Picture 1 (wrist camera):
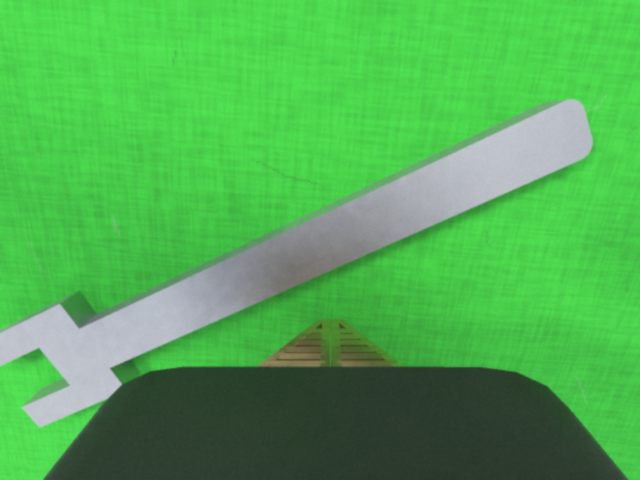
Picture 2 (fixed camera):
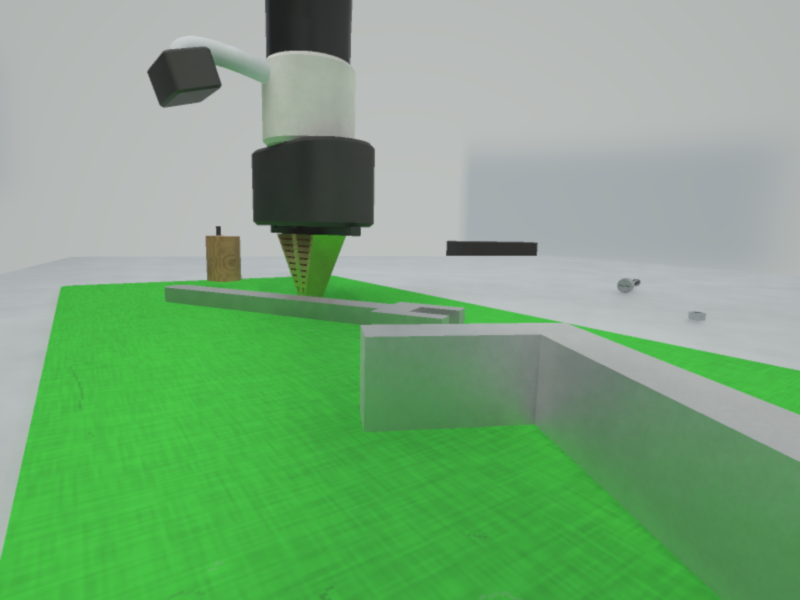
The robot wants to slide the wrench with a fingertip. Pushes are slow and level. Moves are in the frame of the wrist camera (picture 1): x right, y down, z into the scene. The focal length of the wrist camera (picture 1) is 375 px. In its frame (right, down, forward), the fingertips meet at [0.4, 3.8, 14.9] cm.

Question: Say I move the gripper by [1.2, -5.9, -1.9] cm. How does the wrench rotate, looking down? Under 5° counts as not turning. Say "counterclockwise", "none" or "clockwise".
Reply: counterclockwise

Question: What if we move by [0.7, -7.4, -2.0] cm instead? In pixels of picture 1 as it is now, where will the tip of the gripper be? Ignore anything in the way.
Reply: [352, 135]
